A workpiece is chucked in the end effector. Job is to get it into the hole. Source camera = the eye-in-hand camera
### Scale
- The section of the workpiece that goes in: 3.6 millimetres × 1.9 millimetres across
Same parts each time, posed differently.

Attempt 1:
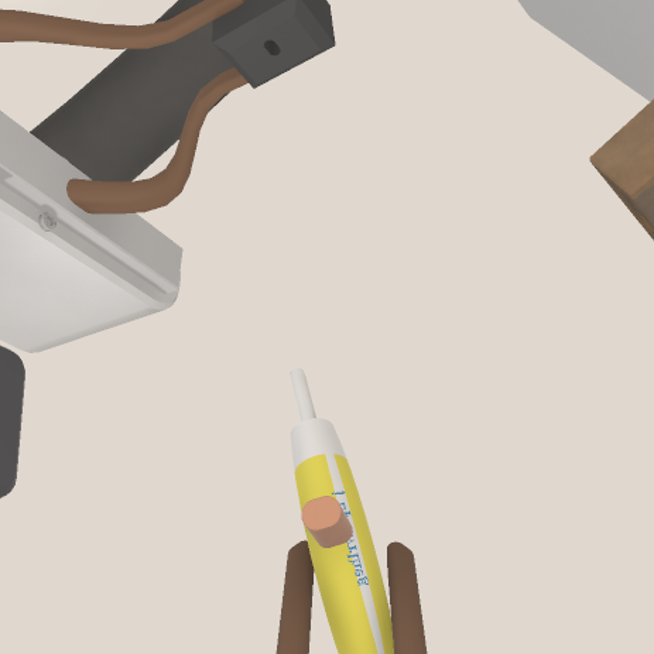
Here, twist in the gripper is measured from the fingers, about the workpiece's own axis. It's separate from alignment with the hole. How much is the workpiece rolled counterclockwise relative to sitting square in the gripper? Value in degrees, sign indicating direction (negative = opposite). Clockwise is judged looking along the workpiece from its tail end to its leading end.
+9
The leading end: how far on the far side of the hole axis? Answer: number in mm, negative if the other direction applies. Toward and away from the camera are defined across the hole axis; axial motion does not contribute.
+2
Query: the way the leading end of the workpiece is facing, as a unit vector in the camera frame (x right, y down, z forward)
[-0.23, -0.74, 0.63]

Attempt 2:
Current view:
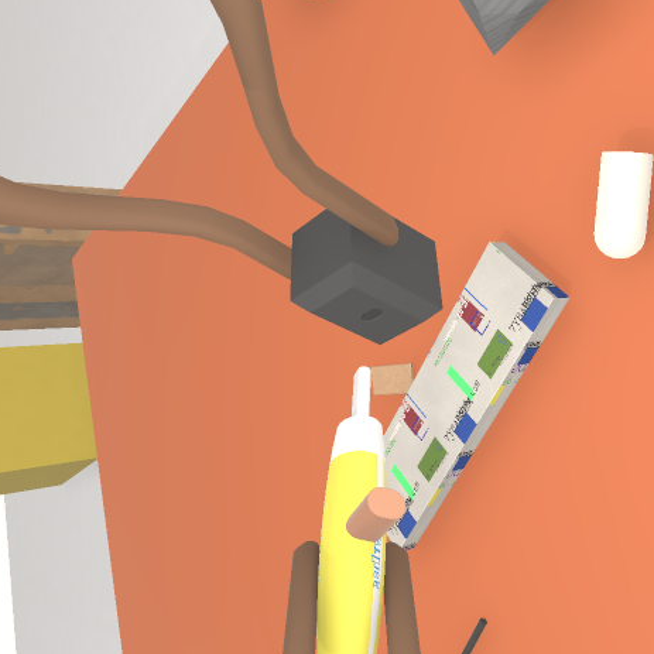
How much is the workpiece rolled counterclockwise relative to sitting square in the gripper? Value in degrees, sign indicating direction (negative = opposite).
-17
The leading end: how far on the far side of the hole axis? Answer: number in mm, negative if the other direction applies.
-6
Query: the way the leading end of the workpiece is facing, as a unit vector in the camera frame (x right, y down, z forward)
[0.10, -0.73, 0.68]

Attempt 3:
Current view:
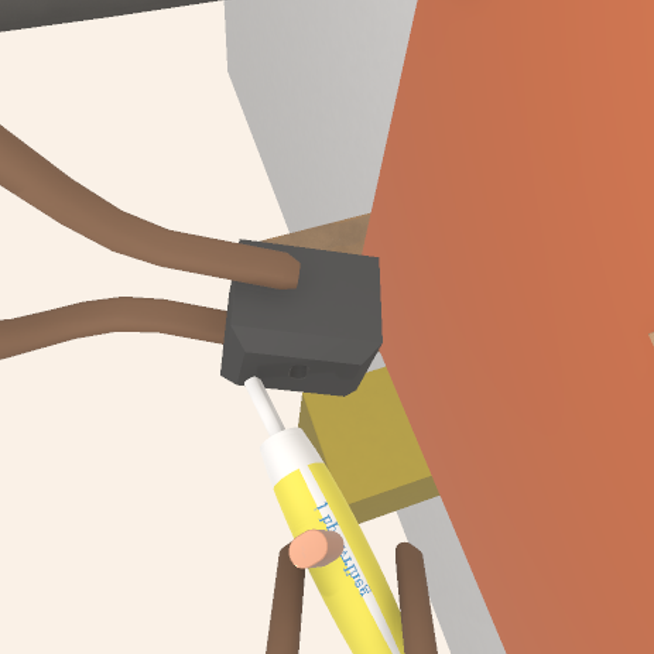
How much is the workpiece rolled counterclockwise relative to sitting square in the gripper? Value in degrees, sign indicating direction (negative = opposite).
+13
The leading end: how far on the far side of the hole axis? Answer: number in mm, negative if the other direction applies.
+1
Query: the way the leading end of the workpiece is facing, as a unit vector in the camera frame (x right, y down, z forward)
[-0.46, -0.76, 0.47]
